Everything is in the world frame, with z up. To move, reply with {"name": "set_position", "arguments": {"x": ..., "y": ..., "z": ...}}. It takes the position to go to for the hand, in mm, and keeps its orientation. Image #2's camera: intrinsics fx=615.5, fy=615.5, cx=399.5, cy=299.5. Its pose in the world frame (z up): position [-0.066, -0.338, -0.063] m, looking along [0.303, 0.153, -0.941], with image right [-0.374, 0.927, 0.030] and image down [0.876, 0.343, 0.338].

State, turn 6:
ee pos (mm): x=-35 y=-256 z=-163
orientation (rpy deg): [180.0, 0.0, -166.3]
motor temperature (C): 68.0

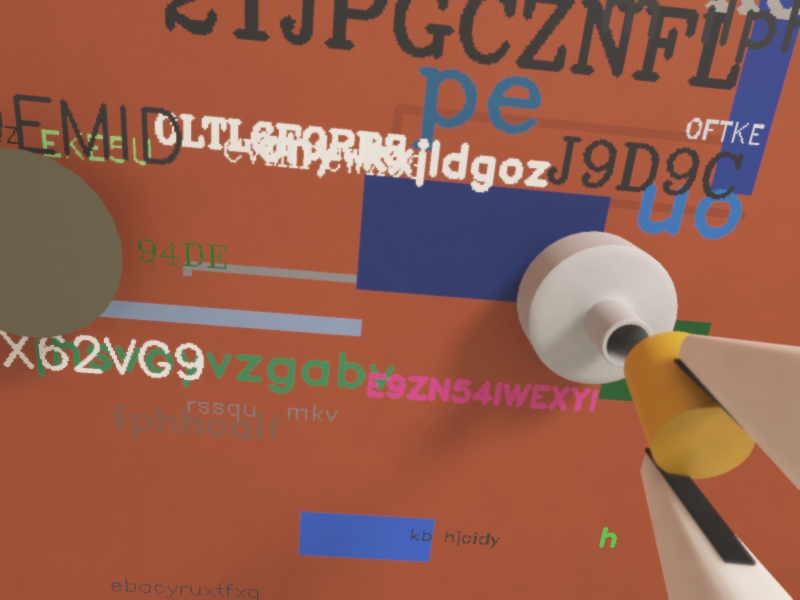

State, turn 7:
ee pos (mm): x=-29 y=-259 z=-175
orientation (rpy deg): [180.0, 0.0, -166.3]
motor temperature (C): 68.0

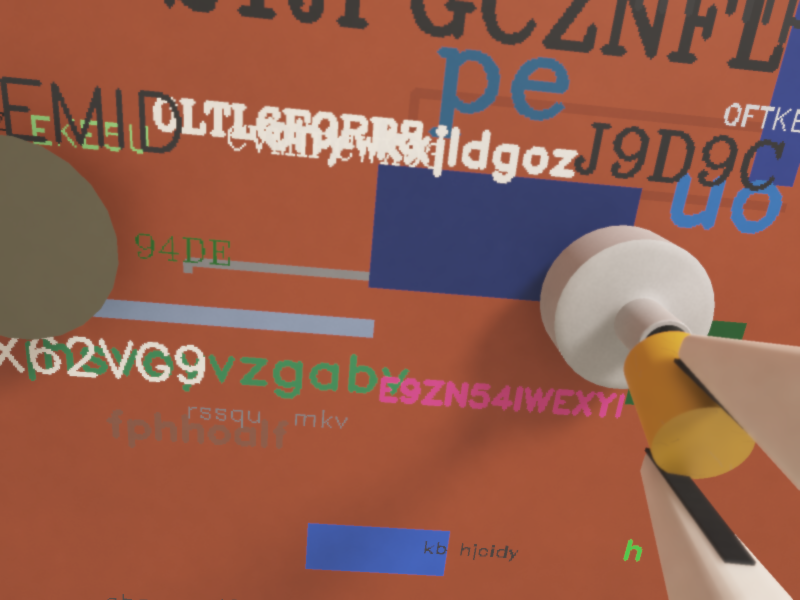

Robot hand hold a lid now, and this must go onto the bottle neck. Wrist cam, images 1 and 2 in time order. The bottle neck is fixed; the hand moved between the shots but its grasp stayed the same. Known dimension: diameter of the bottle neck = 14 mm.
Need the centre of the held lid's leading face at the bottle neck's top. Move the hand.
{"name": "set_position", "arguments": {"x": -30, "y": -254, "z": -186}}

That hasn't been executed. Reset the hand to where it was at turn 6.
{"name": "set_position", "arguments": {"x": -35, "y": -256, "z": -163}}

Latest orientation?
[180.0, 0.0, -166.3]

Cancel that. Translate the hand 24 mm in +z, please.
{"name": "set_position", "arguments": {"x": -29, "y": -259, "z": -151}}
